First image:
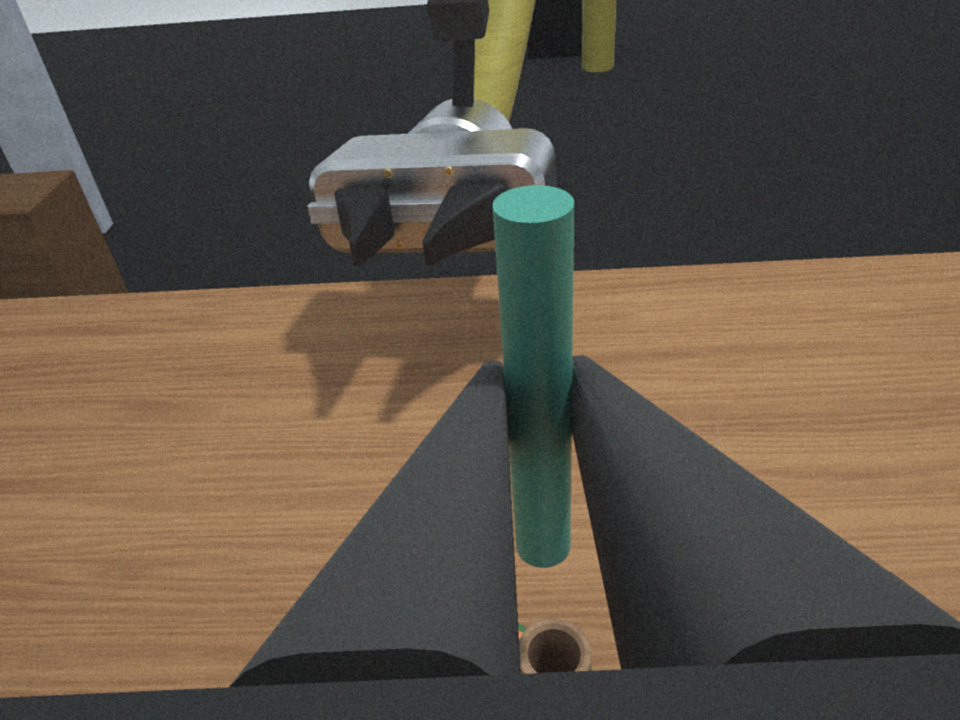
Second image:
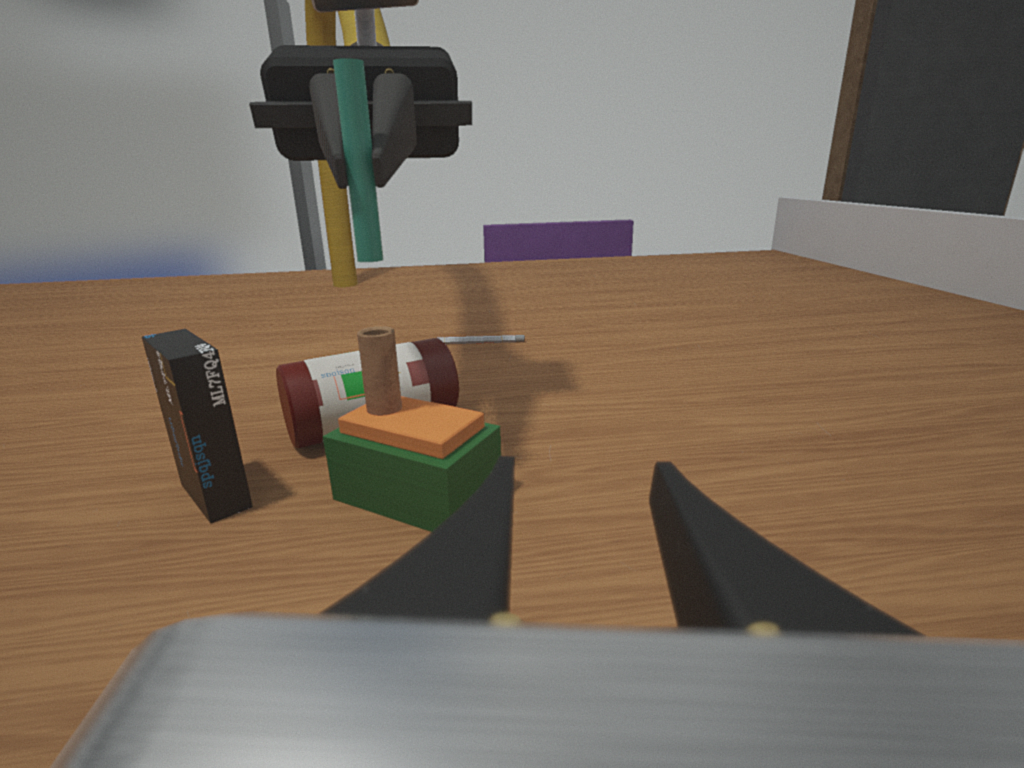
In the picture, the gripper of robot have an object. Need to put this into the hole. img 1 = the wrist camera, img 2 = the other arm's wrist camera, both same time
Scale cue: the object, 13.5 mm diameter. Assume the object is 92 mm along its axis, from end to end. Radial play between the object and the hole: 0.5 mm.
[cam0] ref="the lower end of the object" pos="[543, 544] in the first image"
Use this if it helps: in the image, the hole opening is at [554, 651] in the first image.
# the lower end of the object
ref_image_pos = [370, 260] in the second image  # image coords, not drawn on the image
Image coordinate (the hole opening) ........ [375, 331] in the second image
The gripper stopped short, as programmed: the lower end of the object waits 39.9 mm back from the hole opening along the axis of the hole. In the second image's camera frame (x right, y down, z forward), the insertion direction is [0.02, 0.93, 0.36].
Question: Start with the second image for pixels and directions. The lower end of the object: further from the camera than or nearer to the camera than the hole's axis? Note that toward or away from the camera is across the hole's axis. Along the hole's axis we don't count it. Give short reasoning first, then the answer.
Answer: The second image: bottom at [370, 260], hole at [375, 331]
The first image: bottom at [543, 544], hole at [554, 651]
Let g be the gap along the axis, d the offset away from the second image's camera, and s the offset to the right in the second image
s ≈ 1.4 mm
In the second image it looks 36.9 mm out along the axis: 0.96 g + 0.26 d = 36.9
In the first image it looks 24.3 mm out along the axis: 0.49 g - 0.86 d - 0.13 s = 24.3
Solving: g = 40.0 mm, d = -5.7 mm
Answer: nearer

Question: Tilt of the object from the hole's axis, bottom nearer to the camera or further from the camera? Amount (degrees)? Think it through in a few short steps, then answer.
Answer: If it were straight, the object would be seen about 82° from end-on
It's seen about 82° from end-on
Its tail end leans 82 - 82 = 0°
Answer: 0°
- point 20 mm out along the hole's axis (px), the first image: [553, 610]
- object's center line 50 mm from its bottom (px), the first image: [538, 392]
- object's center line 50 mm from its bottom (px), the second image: [359, 157]
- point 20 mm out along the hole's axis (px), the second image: [371, 295]
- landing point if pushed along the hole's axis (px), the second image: [378, 333]
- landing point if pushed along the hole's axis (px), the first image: [545, 632]
